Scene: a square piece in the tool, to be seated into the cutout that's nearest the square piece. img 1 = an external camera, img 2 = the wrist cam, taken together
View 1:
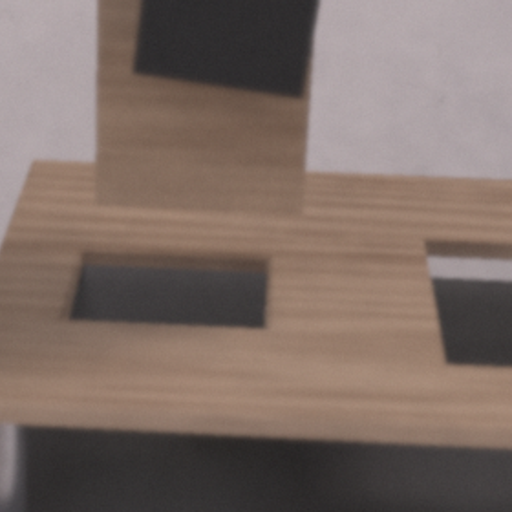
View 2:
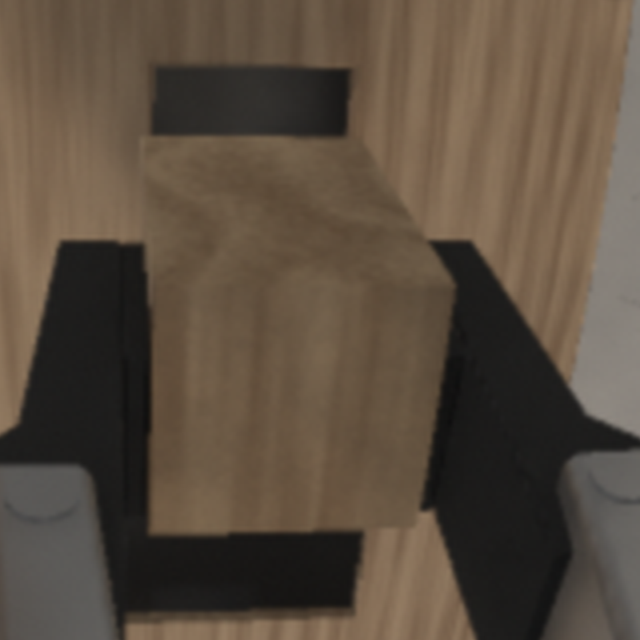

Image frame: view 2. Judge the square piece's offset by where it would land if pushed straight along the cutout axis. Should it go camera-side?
Yes.
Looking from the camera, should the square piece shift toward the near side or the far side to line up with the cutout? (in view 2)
Near side
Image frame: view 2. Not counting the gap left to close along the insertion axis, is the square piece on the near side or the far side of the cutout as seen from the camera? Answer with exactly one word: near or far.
far
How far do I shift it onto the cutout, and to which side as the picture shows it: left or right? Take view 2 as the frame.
3.0 mm to the right
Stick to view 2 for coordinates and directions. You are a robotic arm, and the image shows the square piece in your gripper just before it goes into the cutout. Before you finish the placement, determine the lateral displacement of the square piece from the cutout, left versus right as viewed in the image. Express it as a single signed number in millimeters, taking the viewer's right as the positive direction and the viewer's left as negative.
-3.0 mm
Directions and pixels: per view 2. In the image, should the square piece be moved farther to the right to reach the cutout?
Yes
